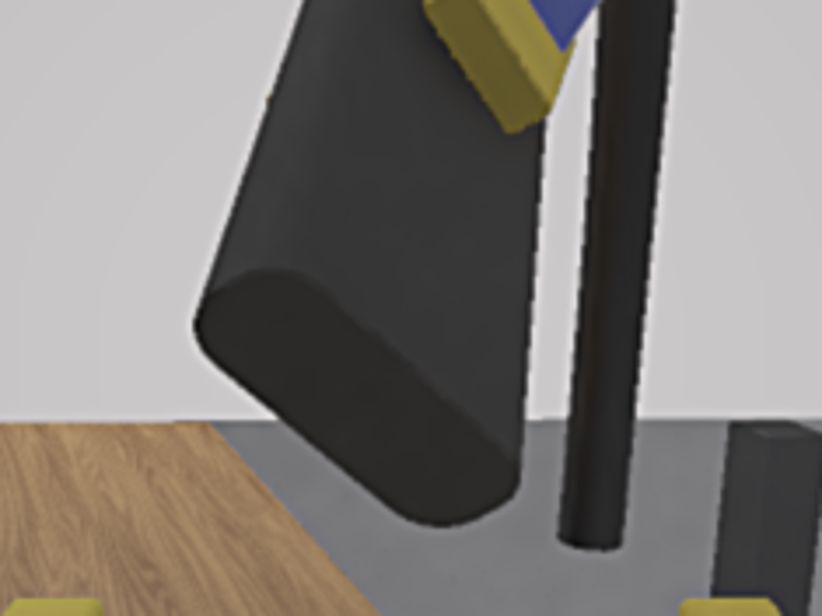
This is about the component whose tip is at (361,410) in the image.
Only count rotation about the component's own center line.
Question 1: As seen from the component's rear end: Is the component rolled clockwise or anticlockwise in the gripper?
clockwise
